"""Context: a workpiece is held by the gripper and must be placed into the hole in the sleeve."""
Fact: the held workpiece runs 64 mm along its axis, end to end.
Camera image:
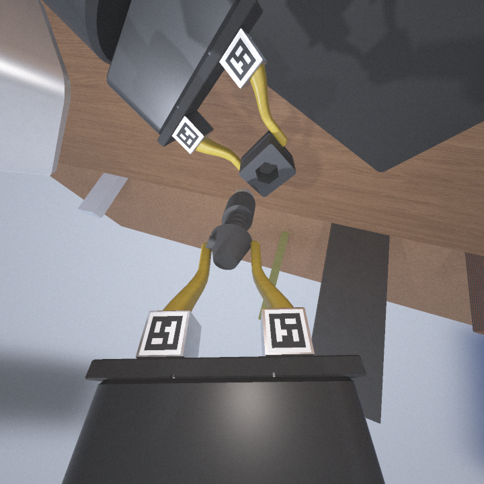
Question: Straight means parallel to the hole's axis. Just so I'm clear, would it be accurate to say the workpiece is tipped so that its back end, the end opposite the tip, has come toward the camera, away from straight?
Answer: Yes
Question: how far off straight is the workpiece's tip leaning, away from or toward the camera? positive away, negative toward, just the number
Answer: +3.6°
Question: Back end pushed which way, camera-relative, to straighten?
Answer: Away from the camera.
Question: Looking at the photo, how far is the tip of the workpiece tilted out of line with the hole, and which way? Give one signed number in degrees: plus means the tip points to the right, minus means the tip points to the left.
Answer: 5.6°
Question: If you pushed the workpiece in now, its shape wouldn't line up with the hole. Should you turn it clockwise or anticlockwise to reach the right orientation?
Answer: Turn it clockwise.
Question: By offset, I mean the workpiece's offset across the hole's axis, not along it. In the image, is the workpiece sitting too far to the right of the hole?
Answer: No
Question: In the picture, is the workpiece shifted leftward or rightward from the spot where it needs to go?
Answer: It's shifted leftward.
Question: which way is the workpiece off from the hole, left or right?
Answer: left
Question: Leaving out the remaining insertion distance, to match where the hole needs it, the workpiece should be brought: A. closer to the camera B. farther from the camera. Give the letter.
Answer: A
